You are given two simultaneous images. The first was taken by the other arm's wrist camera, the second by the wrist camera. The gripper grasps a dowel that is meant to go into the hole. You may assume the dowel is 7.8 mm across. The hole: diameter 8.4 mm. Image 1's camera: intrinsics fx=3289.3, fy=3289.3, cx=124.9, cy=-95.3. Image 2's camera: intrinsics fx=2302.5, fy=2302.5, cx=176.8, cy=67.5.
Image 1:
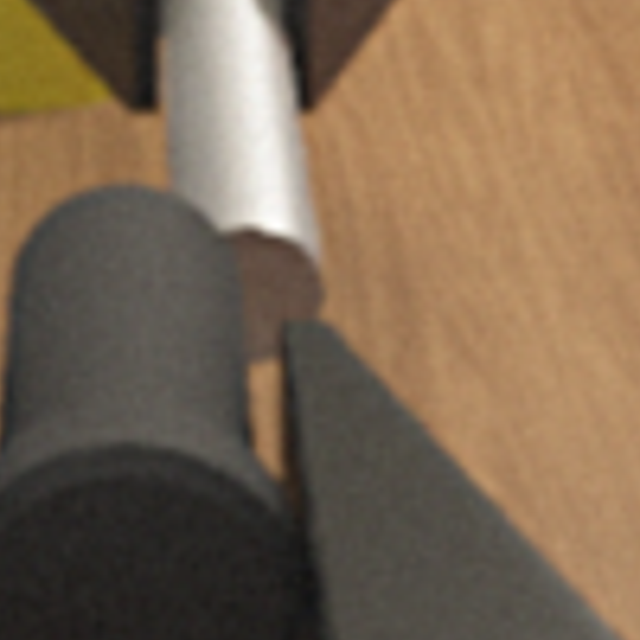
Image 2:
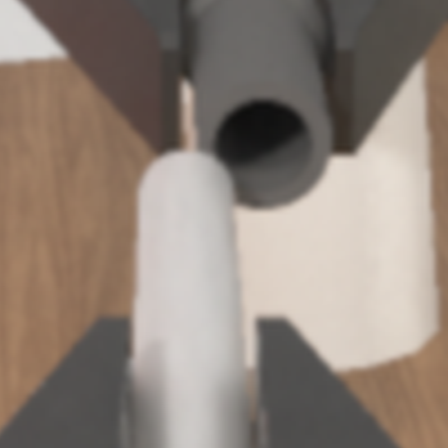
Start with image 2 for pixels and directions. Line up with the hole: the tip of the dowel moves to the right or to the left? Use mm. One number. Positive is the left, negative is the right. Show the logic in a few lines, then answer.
Leading end at x=186, y=196, hole at x=263, y=145
Gap along the axis ≈ 5.6 mm
Pushed straight in, it lands at x=186, y=173
Its miss has a component of 77.9 px to the left
Scale that way ≈ 11.9 px/mm
Offset = 77.9 / 11.9 = 6.5 mm
=> -6.5
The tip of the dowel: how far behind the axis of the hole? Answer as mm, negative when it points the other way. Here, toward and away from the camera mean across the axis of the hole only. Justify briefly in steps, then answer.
Image 2: leading end at x=186, y=196, hole at x=263, y=145
Image 1: leading end at x=250, y=295, hole at x=125, y=292
Let g be the gap along the axis, d the offset away from image 2's camera, and s the offset to the right in image 2
s ≈ -6.5 mm
In image 2 it looks 3.5 mm out along the axis: 0.32 g + 0.95 d + 0.05 s = 3.5
In image 1 it looks -0.2 mm out along the axis: 0.38 g - 0.92 d + 0.05 s = -0.2
Solving: g = 5.6 mm, d = 2.2 mm
=> 2.2
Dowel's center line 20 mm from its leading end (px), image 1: x=235, y=161
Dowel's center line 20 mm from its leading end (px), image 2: x=188, y=288
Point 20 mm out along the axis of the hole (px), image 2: x=272, y=230
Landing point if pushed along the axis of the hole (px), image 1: x=254, y=338
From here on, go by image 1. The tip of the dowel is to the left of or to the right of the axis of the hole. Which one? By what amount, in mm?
6.3 mm right
